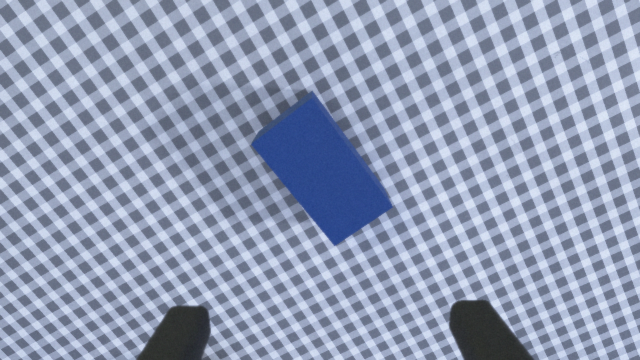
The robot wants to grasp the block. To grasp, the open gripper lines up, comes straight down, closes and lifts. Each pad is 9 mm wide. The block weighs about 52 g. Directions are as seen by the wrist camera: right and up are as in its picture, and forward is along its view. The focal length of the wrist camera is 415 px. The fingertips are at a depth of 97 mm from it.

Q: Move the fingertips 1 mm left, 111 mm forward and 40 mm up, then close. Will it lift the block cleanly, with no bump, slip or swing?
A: Yes

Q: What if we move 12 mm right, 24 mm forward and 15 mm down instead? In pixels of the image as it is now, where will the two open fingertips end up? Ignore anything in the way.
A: (271, 346) and (464, 343)

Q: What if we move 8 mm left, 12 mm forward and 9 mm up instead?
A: (192, 273) and (405, 269)
